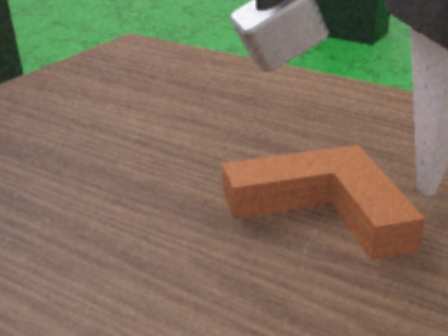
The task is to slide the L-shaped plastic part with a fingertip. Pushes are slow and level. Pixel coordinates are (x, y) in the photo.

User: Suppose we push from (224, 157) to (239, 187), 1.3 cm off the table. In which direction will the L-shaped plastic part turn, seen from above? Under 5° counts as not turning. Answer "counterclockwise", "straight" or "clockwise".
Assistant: counterclockwise
